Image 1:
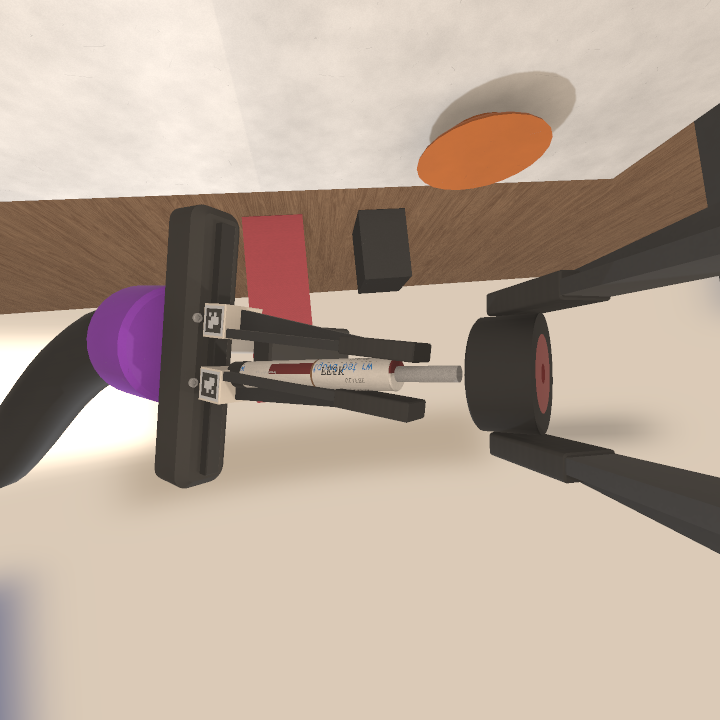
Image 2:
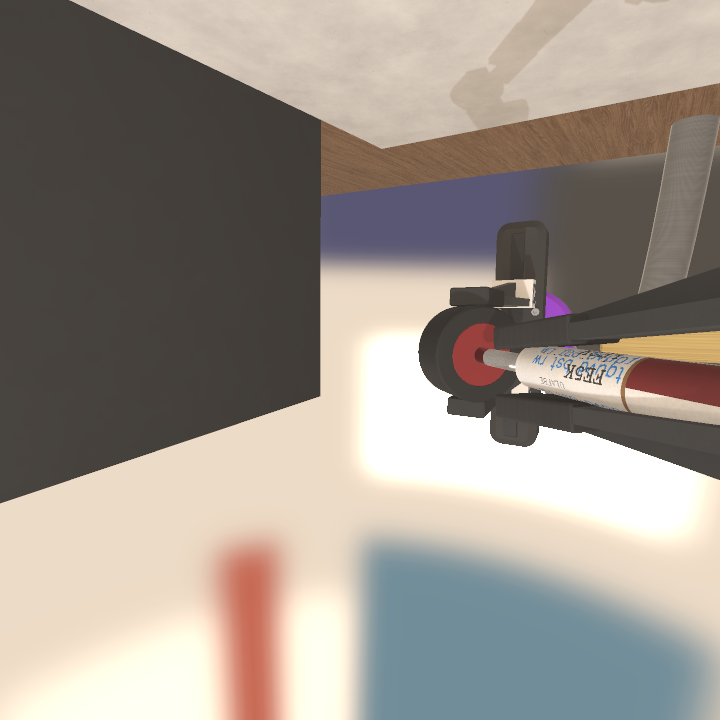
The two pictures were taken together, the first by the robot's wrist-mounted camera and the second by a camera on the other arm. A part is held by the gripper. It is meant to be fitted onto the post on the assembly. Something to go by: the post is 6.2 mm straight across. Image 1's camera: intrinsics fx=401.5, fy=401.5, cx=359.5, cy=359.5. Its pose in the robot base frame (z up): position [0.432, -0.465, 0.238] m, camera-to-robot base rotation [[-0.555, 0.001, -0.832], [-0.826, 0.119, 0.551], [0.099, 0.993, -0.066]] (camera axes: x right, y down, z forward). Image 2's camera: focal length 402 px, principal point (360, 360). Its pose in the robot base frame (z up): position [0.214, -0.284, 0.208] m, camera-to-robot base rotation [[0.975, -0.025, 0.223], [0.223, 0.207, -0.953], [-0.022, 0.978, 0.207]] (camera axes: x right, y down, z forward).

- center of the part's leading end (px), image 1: (482, 373)
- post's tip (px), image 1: (459, 373)
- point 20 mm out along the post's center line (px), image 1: (518, 373)
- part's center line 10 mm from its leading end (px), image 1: (513, 373)
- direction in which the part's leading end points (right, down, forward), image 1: [-0.83, 0.02, 0.55]
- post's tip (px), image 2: (490, 357)
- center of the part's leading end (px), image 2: (482, 354)
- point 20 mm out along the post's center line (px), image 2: (464, 352)
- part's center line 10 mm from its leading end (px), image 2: (469, 352)
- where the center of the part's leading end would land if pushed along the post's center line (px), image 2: (494, 357)
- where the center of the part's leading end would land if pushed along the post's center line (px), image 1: (457, 373)
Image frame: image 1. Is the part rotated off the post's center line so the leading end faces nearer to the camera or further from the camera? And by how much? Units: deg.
0°
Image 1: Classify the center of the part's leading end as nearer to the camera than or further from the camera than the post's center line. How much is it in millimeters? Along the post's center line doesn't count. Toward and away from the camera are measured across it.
1.6 mm nearer
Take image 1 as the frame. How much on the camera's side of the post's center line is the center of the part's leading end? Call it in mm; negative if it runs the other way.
1.6
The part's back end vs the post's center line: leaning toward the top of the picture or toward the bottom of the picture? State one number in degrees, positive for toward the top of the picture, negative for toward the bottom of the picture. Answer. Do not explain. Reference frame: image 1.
0
